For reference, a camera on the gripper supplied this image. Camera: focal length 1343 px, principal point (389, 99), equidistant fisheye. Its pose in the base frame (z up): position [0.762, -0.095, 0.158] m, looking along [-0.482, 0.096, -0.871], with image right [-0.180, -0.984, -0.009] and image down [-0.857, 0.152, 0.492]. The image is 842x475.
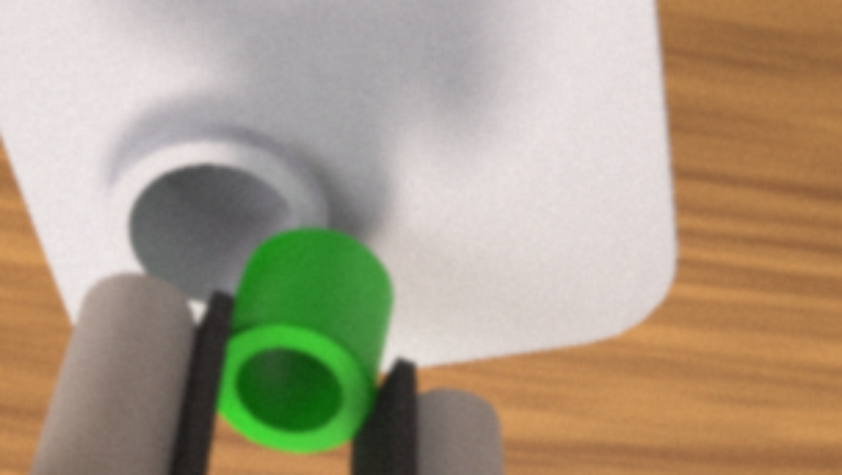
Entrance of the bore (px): (213, 237)
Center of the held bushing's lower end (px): (317, 293)
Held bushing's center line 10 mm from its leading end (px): (300, 352)
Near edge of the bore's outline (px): (222, 164)
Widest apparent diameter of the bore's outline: 174 px
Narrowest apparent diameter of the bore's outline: 140 px
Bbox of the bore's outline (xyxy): [128, 163, 300, 305]
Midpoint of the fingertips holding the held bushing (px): (296, 363)
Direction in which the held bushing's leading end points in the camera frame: [0.12, -0.44, 0.89]
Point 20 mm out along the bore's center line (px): (187, 367)
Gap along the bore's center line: 2.6 mm
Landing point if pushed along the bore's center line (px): (319, 277)

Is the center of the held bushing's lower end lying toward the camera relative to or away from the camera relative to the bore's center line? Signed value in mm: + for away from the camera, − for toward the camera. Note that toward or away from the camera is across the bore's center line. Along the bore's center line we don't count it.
+3.1

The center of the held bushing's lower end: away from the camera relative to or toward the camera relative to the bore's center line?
Away

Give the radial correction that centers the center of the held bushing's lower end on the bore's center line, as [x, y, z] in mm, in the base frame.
[6.7, 9.5, 0.0]

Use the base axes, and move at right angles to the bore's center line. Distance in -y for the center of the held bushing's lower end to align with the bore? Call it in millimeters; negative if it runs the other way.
-9.5

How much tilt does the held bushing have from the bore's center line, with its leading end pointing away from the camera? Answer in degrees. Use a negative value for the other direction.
+2

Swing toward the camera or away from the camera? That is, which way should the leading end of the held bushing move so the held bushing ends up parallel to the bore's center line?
Toward

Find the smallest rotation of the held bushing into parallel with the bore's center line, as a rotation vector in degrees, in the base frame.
[6, -5, 0]

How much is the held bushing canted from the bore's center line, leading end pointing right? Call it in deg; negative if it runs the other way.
+7

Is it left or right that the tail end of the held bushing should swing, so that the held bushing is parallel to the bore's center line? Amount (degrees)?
7° right

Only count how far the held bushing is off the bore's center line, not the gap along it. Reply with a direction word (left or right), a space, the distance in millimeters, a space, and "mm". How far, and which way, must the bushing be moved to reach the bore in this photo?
left 11.2 mm

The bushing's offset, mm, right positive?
11.2 mm
